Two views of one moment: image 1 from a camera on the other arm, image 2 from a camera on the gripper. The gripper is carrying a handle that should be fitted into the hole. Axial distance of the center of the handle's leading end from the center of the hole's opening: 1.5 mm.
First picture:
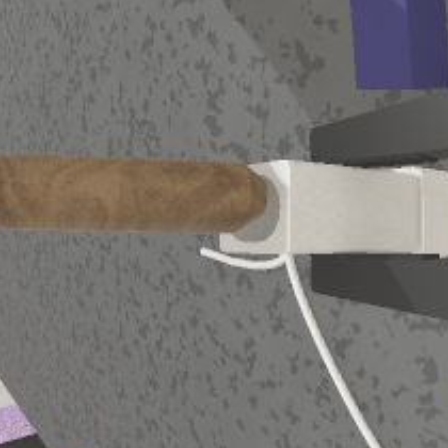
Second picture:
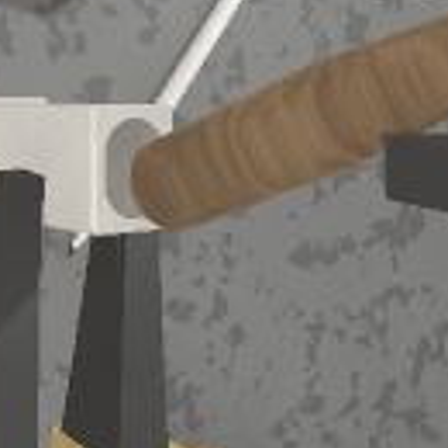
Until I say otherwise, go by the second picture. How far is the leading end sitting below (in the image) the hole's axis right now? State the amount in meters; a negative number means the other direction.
+0.004
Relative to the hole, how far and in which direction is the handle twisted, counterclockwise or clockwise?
It's twisted 19° counterclockwise.
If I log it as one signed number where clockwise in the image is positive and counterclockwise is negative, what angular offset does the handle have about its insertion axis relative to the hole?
-19°
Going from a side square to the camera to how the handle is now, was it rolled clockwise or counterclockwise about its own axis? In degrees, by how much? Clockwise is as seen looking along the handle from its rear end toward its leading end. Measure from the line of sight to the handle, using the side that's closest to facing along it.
Counterclockwise, 5 degrees
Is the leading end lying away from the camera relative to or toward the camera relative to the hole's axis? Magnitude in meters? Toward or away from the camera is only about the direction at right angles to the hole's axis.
Away, 0.002 m
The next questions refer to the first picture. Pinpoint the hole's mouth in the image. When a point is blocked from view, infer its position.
(250, 208)
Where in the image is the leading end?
(258, 199)
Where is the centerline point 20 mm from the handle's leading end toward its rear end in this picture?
(139, 195)
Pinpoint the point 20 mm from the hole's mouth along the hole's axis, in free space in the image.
(149, 205)
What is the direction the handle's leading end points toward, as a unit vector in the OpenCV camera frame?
[0.99, 0.02, 0.15]
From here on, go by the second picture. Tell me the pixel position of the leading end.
(148, 194)
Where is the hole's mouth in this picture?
(135, 168)
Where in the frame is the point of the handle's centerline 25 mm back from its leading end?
(265, 144)
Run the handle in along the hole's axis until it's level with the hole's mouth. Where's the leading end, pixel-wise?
(142, 194)
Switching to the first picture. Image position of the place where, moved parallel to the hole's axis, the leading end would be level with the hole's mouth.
(265, 199)
